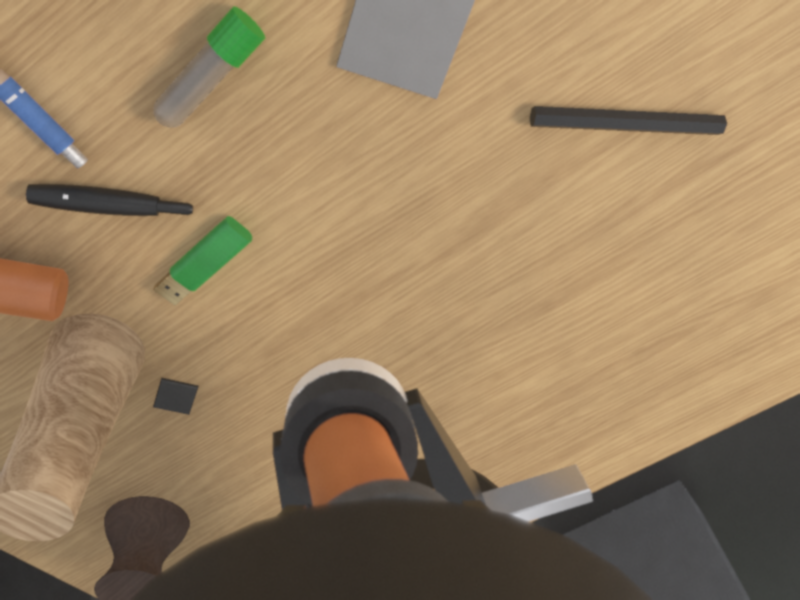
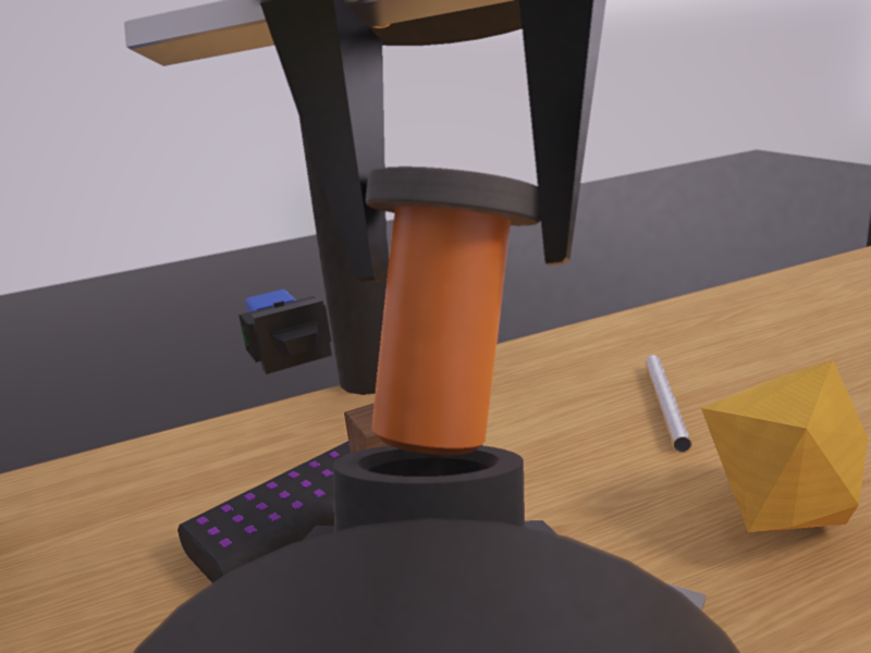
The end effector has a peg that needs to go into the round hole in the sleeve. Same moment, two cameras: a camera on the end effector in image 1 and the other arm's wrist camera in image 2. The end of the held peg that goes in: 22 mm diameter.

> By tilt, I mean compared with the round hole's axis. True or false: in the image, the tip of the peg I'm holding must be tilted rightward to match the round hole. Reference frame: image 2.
True
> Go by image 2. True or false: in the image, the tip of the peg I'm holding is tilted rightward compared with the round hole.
False
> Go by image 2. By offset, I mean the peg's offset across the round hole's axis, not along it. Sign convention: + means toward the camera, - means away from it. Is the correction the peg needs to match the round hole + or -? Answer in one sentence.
The correction is +.
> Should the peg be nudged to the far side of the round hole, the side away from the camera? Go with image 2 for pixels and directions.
No
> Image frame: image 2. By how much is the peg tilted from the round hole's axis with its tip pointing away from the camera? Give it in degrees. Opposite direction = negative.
2.0
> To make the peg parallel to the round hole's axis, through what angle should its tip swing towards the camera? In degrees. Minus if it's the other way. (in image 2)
2.0
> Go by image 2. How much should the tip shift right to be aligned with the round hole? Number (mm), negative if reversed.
0.1
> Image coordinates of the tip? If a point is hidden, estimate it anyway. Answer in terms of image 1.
x=347, y=451
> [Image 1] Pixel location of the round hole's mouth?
x=349, y=453
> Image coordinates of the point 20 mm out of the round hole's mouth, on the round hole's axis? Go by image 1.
x=351, y=494
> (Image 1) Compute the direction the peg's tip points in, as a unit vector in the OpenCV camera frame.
[-0.23, -0.25, 0.94]
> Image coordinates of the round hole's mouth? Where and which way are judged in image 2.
x=428, y=460
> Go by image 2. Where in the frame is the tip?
x=427, y=442
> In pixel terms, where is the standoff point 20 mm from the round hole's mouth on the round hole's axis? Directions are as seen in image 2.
x=426, y=355
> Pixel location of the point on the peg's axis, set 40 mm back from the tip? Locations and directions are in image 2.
x=450, y=234
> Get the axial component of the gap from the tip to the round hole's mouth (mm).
3.0 mm
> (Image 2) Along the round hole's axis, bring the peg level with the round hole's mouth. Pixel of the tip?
x=428, y=458
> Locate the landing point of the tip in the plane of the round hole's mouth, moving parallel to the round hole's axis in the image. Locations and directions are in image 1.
x=347, y=445
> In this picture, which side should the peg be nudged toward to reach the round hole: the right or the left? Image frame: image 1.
It should be nudged toward the right.
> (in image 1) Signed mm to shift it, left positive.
-0.6 mm
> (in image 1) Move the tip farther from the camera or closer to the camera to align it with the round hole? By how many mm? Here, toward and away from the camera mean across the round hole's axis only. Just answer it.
farther, 2.2 mm
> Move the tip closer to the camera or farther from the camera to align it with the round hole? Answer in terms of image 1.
farther
